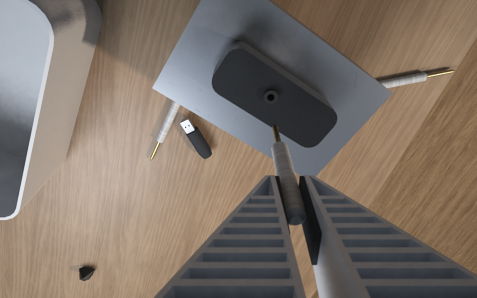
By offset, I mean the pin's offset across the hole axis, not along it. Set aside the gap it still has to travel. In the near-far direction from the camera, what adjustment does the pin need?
Move it nearer the camera.

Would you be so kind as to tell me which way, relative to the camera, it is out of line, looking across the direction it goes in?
Away from the camera

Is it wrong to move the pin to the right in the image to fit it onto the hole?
No

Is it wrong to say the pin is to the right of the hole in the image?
Yes
